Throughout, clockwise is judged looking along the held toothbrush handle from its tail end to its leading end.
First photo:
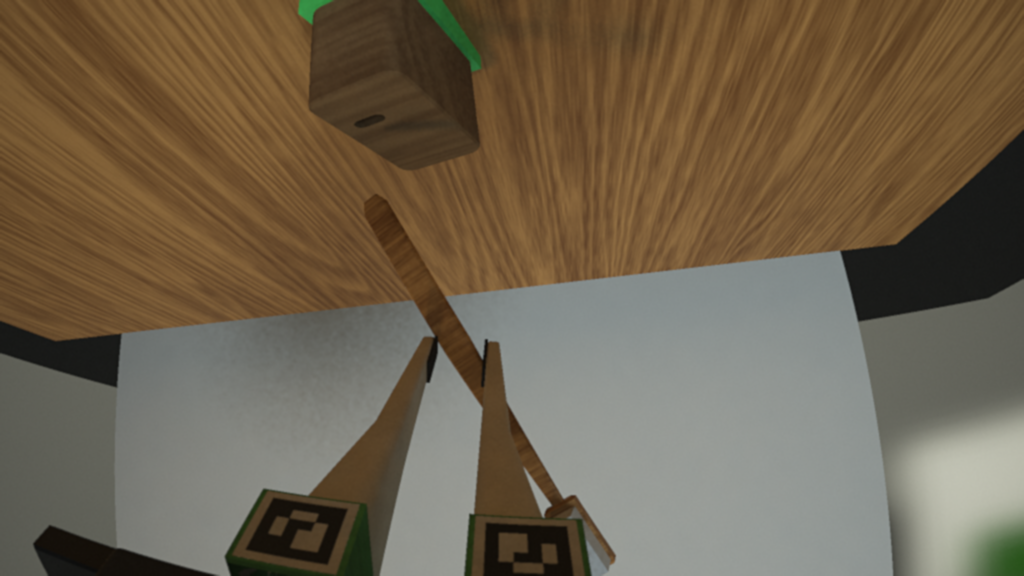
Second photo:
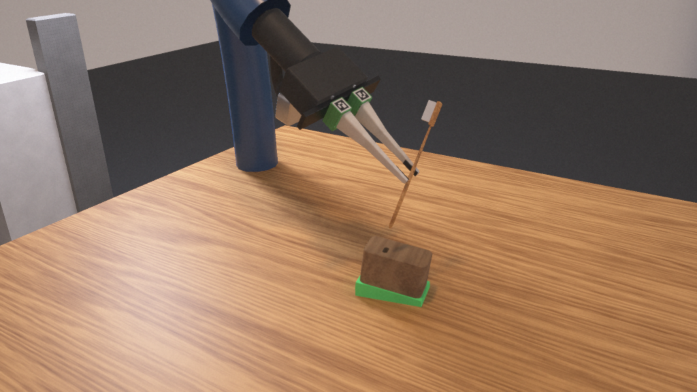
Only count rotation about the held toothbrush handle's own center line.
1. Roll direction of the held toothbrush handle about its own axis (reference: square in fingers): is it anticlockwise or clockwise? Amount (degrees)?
19° anticlockwise
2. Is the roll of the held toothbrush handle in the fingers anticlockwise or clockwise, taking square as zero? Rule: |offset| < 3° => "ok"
Anticlockwise
